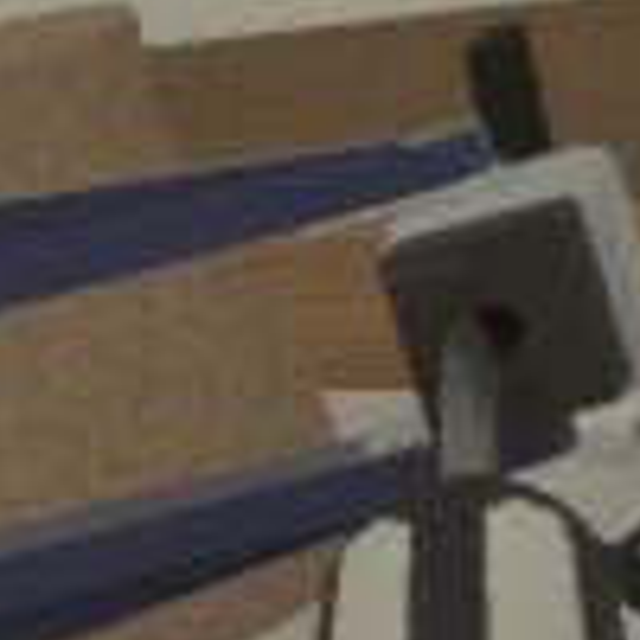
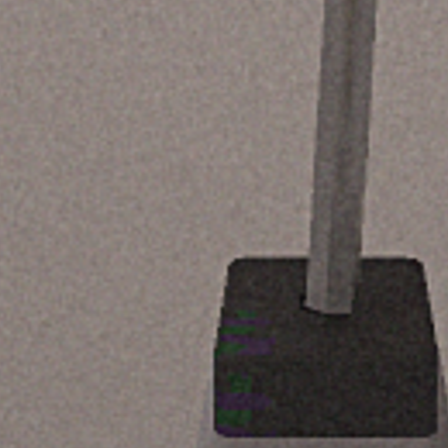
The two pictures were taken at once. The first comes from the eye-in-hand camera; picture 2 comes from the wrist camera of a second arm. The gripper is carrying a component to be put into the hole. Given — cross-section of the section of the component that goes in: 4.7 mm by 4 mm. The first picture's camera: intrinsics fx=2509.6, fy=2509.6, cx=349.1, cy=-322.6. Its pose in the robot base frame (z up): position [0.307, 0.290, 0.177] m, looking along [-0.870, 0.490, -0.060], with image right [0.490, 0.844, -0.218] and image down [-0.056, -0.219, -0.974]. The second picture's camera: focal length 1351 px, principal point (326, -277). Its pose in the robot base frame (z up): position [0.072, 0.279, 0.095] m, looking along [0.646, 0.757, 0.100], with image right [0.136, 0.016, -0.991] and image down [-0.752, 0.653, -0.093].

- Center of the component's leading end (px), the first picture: (467, 344)
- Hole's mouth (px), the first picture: (498, 329)
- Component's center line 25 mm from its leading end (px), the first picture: (469, 434)
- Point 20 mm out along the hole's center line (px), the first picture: (456, 394)
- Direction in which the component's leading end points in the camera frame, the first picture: [0.04, -0.03, 1.00]
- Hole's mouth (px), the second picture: (326, 302)
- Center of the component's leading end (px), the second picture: (331, 309)
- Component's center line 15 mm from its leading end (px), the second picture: (342, 128)
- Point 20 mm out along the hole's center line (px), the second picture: (326, 76)
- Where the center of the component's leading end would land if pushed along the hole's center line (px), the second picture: (331, 319)
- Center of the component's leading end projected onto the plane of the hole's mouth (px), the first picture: (469, 342)

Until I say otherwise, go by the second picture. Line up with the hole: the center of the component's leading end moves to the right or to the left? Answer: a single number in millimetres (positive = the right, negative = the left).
-0.5

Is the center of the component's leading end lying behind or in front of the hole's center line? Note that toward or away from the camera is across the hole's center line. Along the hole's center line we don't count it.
In front

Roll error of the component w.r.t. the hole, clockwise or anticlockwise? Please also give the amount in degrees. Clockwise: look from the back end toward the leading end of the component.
Can't tell exactly from this view: somewhere between 41° clockwise and 11° clockwise. I'd look again from closer, or from another side.

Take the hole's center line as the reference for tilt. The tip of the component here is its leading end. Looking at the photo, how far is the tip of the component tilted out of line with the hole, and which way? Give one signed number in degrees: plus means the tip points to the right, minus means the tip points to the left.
-4°

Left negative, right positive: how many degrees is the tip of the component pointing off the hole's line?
-4°

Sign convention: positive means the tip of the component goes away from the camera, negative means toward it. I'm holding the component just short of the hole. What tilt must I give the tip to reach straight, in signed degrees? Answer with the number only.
11

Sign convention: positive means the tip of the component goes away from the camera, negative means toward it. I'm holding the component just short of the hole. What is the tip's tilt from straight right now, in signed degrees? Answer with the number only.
-11

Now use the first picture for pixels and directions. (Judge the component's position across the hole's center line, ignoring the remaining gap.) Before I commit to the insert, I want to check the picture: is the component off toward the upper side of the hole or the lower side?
It's off toward the lower side in the picture.

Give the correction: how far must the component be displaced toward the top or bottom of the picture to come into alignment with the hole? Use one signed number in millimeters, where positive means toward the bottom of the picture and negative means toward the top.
-1.4 mm
